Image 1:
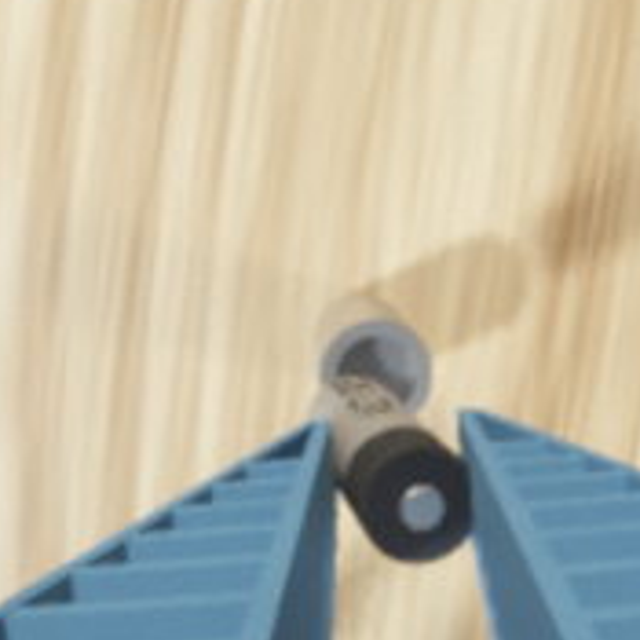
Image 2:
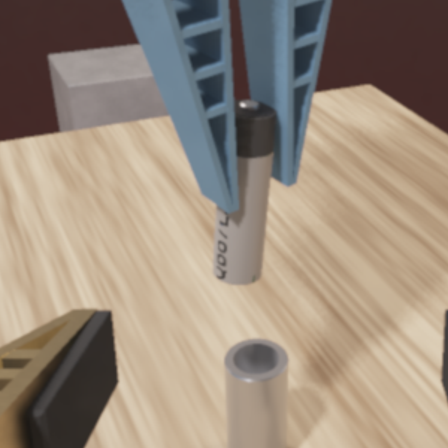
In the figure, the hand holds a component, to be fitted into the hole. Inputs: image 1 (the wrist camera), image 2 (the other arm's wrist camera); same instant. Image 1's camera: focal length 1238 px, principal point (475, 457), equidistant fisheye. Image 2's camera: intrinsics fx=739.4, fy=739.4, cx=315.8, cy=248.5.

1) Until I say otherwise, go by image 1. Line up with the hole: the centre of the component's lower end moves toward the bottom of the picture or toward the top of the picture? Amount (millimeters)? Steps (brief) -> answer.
Leading end at (351, 422), hole at (376, 376)
Gap along the axis ≈ 36.6 mm
Pushed straight in, it lands at (339, 381)
Its miss has a component of 4.1 px toward the bottom of the picture
Scale that way ≈ 5.45 px/mm
Offset = 4.1 / 5.45 = 0.8 mm
So: 0.8 mm up
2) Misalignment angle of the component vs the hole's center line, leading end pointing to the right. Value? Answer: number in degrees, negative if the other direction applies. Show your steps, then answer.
Leading end at (351, 422)
50 mm back along its center line: (421, 506)
If it were straight, that would be at (377, 511)
The difference has a component of 44.2 px to the right
At about 8.8 px/mm, that's 44.2 / 8.8 = 5.0 mm
Its back end leans asin(5.0 / 50) = 6° that way, so its leading end points to the left
So: -6
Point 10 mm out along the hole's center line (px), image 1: (381, 385)
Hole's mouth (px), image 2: (256, 358)
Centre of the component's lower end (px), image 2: (237, 273)
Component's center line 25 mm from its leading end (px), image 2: (243, 195)
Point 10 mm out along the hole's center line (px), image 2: (256, 334)
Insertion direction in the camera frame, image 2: [-0.04, 0.84, 0.54]
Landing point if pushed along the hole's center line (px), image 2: (239, 367)
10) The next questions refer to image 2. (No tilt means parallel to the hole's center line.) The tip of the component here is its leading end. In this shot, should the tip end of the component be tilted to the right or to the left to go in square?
It should be tilted to the right.
